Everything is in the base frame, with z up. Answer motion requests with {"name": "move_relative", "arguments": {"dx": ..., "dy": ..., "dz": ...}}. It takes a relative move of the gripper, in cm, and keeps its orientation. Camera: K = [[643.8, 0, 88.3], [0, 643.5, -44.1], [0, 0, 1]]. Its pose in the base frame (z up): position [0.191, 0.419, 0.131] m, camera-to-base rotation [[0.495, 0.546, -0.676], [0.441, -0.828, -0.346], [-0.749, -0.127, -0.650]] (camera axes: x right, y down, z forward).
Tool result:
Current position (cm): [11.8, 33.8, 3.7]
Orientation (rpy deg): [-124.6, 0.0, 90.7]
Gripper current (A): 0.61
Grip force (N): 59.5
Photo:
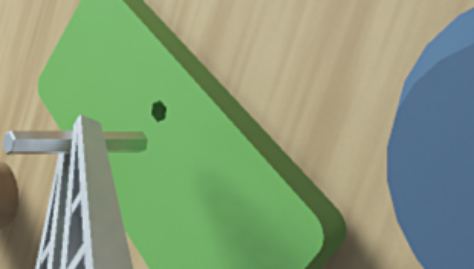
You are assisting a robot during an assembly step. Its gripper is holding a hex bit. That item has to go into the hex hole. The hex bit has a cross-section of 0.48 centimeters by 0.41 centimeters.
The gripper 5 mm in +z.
{"name": "move_relative", "arguments": {"dx": 0.0, "dy": 0.0, "dz": 0.5}}
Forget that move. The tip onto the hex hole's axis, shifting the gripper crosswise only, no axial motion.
{"name": "move_relative", "arguments": {"dx": -0.8, "dy": 0.1, "dz": 0.0}}
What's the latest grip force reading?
59.5 N
